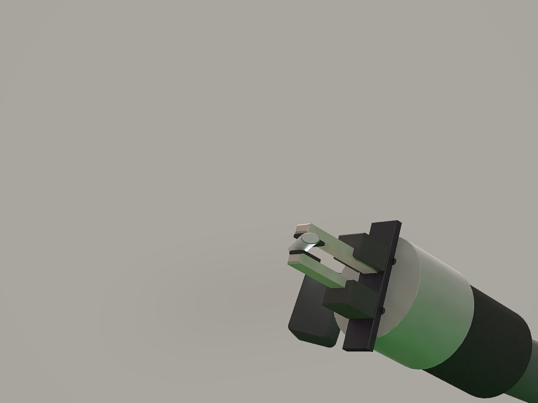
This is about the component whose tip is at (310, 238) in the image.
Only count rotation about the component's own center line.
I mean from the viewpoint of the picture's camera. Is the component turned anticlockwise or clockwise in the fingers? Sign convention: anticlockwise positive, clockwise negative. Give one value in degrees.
10
